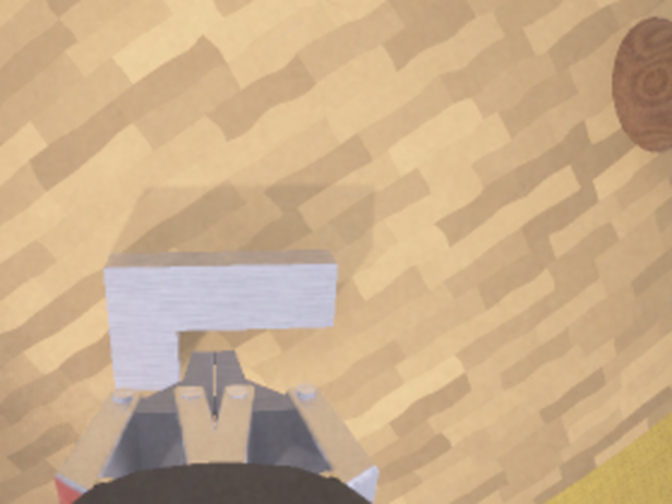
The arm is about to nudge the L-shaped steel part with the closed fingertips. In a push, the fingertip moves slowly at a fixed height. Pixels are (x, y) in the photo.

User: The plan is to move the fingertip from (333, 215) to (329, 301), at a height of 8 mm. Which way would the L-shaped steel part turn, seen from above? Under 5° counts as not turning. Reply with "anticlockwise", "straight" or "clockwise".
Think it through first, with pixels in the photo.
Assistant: In the photo, it goes mostly down.
The center of mass is at (202, 305).
The push's line passes right of the center of mass.
Pushing down, right of the center of mass, turns it clockwise.
Answer: clockwise
